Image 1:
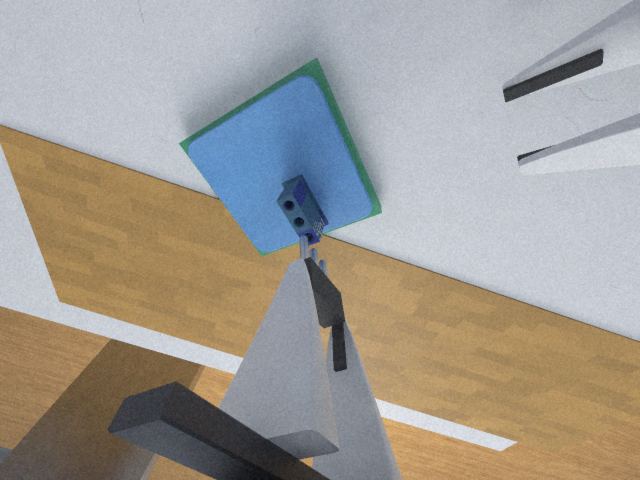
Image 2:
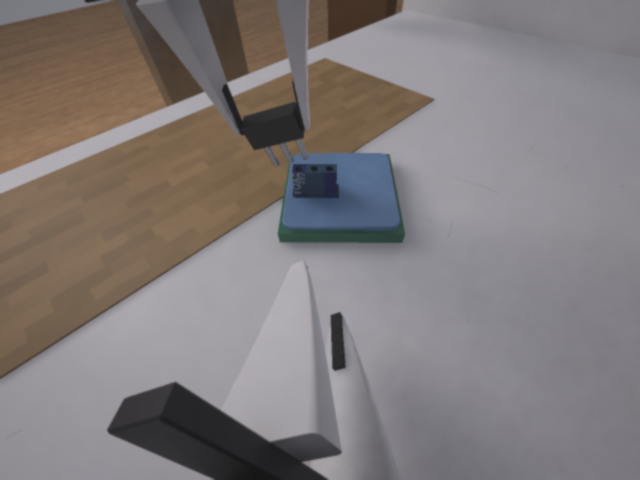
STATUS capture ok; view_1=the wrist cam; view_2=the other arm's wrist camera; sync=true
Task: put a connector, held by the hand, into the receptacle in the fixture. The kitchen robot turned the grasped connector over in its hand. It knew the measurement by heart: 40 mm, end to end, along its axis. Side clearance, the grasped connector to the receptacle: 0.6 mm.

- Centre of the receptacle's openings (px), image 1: [299, 222]
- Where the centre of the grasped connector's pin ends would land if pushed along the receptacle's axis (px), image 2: [292, 170]
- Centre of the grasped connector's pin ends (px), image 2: [291, 161]
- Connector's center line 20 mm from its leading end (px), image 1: [315, 277]
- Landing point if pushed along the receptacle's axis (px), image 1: [315, 242]
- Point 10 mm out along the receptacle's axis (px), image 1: [295, 230]

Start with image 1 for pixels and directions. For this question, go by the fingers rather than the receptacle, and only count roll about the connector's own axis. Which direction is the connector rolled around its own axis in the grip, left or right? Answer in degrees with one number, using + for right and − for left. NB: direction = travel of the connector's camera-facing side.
0

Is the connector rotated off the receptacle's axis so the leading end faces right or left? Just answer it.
Left

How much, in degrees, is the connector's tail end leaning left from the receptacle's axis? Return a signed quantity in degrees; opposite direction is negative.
-15
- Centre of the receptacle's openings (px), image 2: [314, 168]

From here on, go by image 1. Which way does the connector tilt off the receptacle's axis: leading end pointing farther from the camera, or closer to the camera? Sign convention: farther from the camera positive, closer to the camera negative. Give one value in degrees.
-7

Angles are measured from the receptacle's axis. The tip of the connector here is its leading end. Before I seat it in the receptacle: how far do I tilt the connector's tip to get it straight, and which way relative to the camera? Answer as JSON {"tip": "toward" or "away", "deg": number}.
{"tip": "away", "deg": 7}
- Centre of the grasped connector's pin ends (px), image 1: [313, 250]

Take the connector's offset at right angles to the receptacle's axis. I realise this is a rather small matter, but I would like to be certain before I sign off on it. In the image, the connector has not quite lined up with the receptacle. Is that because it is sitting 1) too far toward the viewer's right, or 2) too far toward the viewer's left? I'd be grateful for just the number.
1

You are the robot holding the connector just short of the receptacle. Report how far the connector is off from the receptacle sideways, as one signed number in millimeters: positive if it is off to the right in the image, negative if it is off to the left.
+13 mm

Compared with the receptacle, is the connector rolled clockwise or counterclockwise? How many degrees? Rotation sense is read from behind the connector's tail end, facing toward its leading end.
1° clockwise

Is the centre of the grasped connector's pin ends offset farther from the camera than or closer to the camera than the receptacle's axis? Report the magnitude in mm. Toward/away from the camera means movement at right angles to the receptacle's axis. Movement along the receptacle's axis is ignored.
11 mm farther

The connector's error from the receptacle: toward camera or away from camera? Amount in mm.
Away from camera, 11 mm.
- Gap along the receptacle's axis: 9 mm

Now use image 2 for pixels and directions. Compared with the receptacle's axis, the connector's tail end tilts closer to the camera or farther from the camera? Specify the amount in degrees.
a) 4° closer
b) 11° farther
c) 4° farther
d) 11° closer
a
